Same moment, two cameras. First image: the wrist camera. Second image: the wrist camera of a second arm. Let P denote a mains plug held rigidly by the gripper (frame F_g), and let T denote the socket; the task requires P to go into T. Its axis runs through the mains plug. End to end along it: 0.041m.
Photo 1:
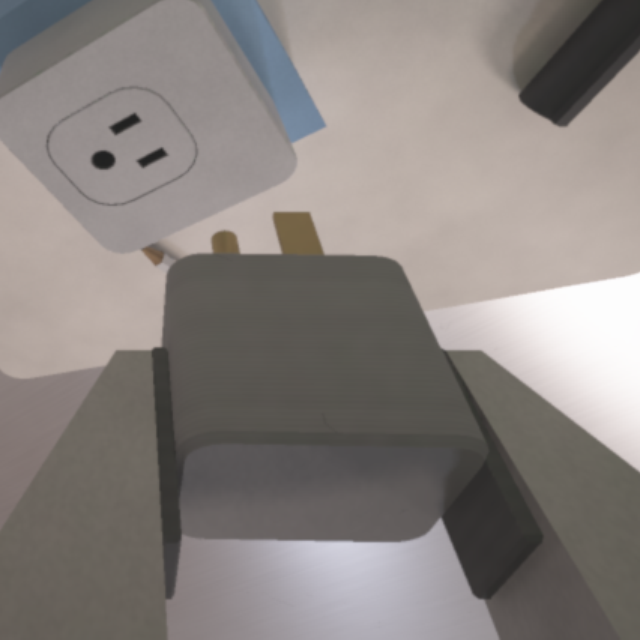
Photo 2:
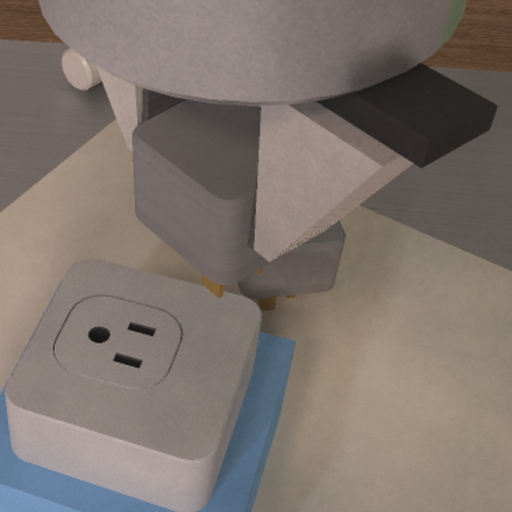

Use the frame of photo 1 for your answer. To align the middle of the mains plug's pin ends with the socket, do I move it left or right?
Left

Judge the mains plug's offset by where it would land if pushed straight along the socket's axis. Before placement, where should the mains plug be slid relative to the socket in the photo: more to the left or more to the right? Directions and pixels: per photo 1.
It should be slid more to the left.

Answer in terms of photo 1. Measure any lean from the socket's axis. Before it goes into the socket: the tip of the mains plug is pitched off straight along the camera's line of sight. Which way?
Toward the lens

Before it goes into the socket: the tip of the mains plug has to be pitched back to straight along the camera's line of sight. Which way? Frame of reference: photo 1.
Away from the lens

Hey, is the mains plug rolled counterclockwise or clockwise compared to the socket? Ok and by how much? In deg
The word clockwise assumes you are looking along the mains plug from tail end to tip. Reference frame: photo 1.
34° clockwise

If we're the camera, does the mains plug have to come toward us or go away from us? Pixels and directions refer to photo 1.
away from us

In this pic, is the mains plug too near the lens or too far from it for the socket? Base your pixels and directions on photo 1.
Too near

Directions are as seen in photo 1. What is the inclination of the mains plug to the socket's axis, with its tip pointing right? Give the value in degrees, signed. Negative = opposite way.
1

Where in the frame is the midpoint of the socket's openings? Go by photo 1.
[122, 150]

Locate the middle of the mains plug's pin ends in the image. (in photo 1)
[256, 237]

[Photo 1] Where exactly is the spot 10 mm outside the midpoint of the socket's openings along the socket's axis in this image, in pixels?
[122, 175]

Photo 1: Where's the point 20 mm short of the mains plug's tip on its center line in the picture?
[279, 339]

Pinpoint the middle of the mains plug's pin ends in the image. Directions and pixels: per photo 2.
[218, 267]

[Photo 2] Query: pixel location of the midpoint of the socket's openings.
[118, 339]

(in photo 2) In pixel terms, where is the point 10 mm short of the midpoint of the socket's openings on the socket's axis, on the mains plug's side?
[118, 317]

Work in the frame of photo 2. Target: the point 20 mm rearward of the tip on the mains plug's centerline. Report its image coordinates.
[220, 209]

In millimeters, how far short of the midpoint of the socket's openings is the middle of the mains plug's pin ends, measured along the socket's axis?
42.6 mm

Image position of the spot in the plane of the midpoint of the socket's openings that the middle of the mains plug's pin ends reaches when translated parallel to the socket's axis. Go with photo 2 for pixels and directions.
[206, 373]

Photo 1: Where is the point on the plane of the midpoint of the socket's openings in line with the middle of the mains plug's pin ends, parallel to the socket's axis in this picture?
[221, 109]

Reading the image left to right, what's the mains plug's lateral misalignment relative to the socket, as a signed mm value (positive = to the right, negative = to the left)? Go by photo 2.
+25.5 mm

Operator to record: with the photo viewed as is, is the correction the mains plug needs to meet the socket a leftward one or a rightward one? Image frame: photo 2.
Leftward
